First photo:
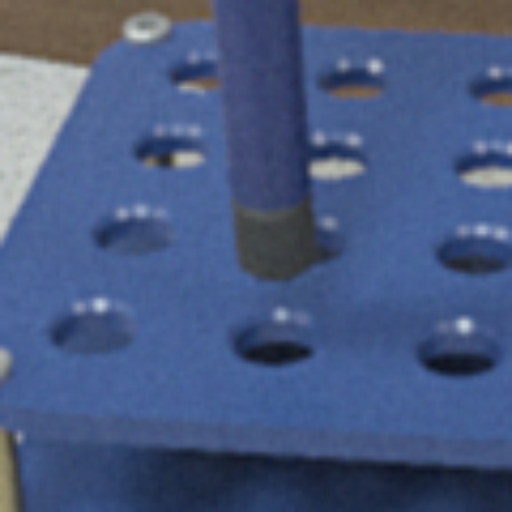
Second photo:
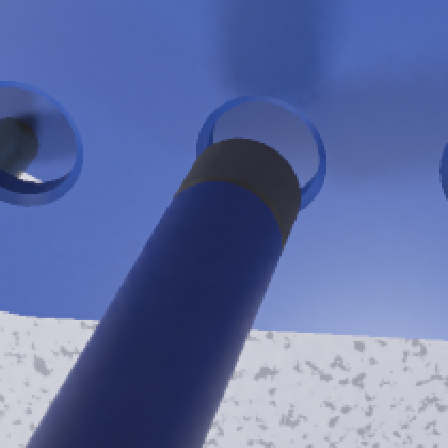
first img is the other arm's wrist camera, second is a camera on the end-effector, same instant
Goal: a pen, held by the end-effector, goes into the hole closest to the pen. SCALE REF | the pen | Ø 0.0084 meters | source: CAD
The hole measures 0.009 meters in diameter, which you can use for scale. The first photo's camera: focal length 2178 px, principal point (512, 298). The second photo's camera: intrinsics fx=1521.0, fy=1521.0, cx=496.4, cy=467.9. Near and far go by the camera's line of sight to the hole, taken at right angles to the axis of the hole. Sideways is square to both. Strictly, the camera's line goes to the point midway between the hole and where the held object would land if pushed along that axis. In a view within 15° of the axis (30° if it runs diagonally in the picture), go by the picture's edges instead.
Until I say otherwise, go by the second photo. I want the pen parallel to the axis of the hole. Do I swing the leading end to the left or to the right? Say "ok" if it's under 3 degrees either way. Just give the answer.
ok
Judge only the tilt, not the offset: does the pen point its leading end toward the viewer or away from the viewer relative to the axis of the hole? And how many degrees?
1 degree toward
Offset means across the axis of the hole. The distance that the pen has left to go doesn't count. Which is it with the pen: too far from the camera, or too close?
Too close to the camera, 1.1 mm.
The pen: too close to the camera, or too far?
Too close
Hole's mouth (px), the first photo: (276, 337)
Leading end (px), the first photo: (277, 265)
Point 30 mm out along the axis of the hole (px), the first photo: (262, 87)
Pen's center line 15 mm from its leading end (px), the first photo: (267, 140)
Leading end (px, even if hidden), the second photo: (247, 187)
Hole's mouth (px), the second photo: (261, 159)
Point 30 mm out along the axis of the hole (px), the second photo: (185, 329)
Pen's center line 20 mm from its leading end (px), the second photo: (187, 307)
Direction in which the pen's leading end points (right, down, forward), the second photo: [0.05, -0.54, 0.84]
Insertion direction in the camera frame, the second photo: [0.03, -0.53, 0.85]
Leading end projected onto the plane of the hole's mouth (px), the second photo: (265, 147)
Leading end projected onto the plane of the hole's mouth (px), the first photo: (281, 332)
